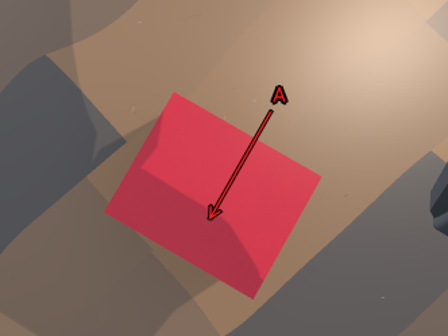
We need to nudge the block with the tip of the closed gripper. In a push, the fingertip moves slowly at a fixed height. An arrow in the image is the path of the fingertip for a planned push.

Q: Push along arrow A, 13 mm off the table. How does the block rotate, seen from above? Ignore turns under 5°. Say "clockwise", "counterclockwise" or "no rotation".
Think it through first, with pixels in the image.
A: The push goes from (271, 111) to (210, 218).
In the image, it goes mostly down.
The center of mass is at (202, 194).
The push's line passes right of the center of mass.
Pushing down, right of the center of mass, turns it clockwise.
Answer: clockwise
